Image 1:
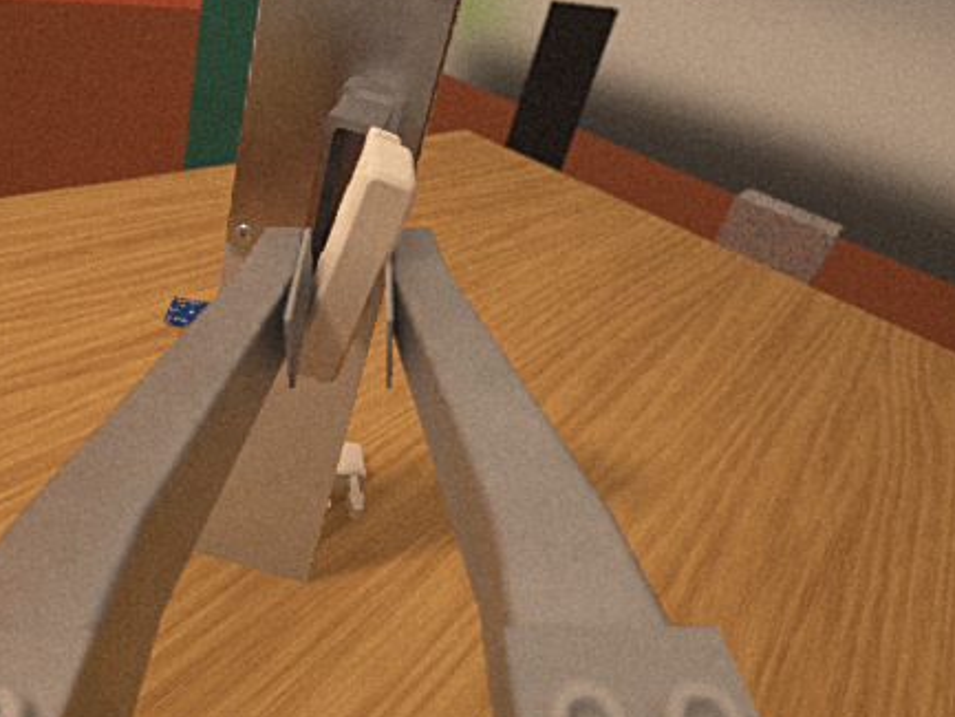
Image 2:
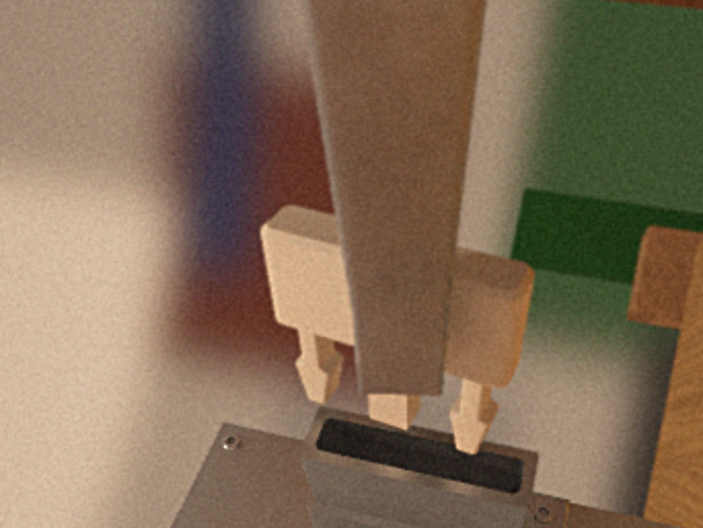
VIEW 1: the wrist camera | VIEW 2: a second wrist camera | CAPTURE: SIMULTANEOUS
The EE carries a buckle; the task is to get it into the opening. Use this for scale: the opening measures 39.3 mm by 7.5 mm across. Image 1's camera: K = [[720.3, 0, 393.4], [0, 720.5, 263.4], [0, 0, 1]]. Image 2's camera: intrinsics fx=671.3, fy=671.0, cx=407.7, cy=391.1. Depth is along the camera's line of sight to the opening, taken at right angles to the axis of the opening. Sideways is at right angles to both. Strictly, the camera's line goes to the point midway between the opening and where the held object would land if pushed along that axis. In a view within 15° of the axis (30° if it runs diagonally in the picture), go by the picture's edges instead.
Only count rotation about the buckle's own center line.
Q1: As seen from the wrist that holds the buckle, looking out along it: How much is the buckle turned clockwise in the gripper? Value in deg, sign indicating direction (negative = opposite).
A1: 21

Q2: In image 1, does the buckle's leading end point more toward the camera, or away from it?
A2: away

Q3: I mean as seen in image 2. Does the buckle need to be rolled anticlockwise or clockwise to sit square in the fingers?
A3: anticlockwise

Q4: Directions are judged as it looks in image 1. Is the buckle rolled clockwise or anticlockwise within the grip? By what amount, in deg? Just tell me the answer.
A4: clockwise, 21 degrees
